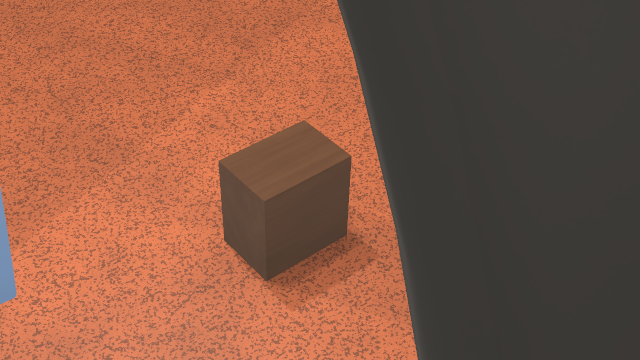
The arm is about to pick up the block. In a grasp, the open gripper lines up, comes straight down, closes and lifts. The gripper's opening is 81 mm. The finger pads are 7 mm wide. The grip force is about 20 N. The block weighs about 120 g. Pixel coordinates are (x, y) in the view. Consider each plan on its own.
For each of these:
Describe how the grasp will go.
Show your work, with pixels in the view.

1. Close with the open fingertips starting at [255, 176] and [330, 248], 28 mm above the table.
Way in: clear.
The fingers overlap it by 39 mm from their tips.
Width at the pads: 45 mm
Once gripped, the pads press on it head-on.
Weight: about 120 g
Center of mass: [285, 199], 2 mm horizontally from the middle of where it's gripped
The pads can hold that.
Answer: It's held firmly, and lifts cleanly.

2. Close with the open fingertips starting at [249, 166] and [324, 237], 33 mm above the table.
Way in: clear.
The fingers overlap it by 34 mm from their tips.
Width at the pads: 45 mm
Once gripped, the pads press on it head-on.
Weight: about 120 g
Center of mass: [285, 199], 2 mm horizontally from the middle of where it's gripped
The pads can hold that.
Answer: It's held firmly, and lifts cleanly.
